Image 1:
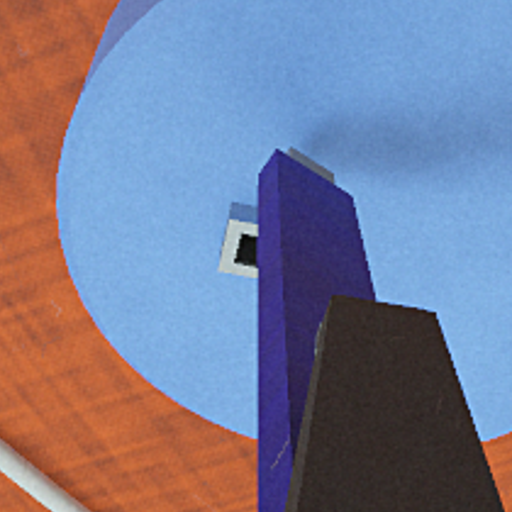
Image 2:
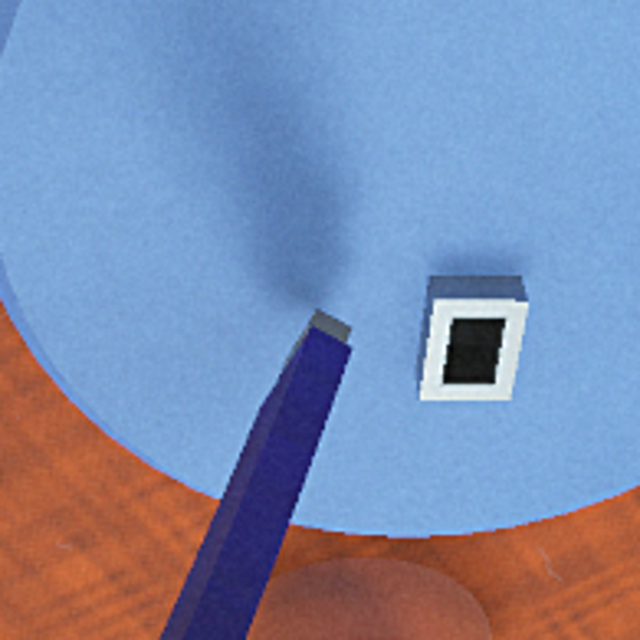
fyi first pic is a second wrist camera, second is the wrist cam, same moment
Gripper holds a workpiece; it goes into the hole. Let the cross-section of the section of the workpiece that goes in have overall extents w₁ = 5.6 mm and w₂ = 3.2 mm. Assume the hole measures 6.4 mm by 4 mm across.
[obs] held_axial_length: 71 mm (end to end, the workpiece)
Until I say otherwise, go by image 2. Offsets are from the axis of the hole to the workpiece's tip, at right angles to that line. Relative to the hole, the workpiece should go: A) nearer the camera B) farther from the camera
B

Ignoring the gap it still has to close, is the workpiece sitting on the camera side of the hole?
Yes

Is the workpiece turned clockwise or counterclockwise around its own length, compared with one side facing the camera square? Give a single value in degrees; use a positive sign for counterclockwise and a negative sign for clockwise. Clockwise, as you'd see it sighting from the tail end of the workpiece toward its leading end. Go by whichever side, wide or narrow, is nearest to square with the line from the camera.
-10

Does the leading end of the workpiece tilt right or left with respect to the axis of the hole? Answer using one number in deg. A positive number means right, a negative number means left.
+16

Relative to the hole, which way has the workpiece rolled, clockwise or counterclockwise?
clockwise

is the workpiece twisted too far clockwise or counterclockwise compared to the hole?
clockwise

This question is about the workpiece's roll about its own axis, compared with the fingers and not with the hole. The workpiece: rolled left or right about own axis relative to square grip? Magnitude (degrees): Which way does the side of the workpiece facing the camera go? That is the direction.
21° right
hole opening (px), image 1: (267, 254)
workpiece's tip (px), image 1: (303, 170)
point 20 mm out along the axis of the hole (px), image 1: (259, 373)
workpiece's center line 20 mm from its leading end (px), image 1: (311, 236)
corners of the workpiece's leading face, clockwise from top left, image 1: (290, 145), (333, 172), (317, 195), (274, 168)
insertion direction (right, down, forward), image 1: [-0.03, -0.48, 0.88]
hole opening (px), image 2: (473, 352)
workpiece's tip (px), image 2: (319, 340)
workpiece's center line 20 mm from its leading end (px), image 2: (255, 504)
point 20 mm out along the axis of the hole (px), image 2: (510, 520)
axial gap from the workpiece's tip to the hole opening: 0.8 mm
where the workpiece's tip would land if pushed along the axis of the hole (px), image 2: (319, 334)
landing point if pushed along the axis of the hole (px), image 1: (303, 166)
